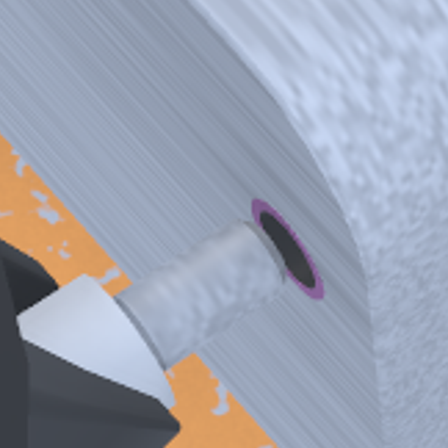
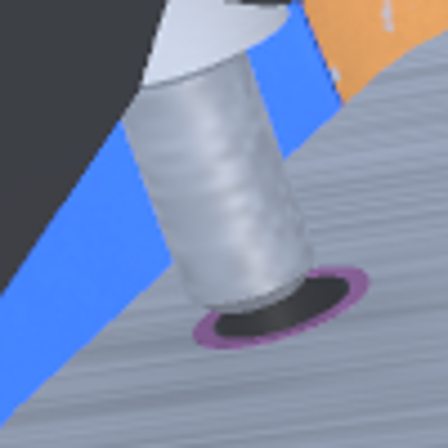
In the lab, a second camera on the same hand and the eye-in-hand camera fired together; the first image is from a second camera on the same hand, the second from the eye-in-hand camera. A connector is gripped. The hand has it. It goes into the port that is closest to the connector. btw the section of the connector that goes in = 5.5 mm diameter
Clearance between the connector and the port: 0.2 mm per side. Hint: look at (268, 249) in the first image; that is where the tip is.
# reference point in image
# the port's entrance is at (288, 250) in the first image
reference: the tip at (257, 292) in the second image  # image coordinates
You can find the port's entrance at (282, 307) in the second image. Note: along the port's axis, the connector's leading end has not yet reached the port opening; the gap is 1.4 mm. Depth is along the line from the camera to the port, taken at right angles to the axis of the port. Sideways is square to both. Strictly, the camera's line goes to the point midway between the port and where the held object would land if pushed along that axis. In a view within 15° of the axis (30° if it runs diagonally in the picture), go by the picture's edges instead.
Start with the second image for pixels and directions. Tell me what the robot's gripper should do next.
Shift the connector 0.7 mm right and 1.2 mm away from the camera. Then guide it straight in.
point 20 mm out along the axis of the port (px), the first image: (36, 422)
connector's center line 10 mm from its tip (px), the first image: (141, 332)
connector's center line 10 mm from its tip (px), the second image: (177, 69)
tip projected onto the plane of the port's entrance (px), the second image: (268, 322)
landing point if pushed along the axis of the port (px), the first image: (285, 237)
